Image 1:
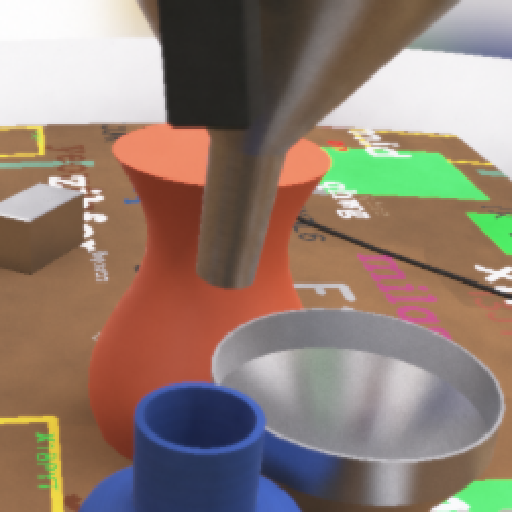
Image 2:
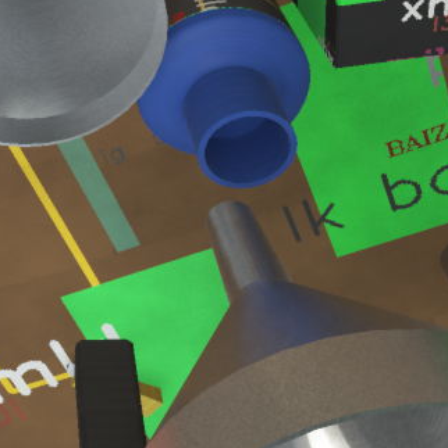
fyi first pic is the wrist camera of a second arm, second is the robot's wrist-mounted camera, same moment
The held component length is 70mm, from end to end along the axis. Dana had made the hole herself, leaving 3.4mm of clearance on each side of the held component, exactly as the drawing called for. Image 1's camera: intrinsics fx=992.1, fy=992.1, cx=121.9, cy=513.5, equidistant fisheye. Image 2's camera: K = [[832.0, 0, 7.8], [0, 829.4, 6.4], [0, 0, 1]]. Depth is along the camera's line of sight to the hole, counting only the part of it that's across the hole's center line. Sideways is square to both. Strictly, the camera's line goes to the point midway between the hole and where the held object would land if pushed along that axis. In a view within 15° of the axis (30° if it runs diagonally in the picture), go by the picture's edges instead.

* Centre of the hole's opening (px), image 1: (200, 416)
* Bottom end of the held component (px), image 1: (224, 274)
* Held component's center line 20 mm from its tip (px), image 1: (245, 159)
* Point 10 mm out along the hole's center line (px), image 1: (203, 362)
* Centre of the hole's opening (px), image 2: (247, 150)
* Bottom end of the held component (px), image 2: (229, 220)
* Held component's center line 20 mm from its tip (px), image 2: (260, 293)
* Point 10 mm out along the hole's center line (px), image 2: (259, 181)
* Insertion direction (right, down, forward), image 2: [0.00, -0.49, 0.87]
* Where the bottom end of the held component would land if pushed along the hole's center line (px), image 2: (206, 149)
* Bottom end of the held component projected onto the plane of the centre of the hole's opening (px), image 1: (216, 389)

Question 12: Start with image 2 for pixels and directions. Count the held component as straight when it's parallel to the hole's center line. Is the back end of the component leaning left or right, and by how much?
Right, 4°

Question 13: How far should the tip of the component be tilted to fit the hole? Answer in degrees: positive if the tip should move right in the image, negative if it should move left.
+4°

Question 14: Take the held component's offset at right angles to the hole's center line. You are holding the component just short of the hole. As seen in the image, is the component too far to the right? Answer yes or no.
No

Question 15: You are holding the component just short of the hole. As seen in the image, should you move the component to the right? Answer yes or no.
Yes

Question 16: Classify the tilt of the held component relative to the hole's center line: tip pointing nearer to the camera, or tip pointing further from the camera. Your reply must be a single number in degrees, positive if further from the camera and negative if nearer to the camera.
5

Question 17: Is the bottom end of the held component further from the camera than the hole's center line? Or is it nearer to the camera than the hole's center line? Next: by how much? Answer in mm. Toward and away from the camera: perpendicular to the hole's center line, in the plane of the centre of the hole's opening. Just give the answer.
4 mm nearer

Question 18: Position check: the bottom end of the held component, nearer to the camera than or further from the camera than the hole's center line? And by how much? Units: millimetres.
4 mm nearer

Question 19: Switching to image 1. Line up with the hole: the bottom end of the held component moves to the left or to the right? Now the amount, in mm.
2 mm left

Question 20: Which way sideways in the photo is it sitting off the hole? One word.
right
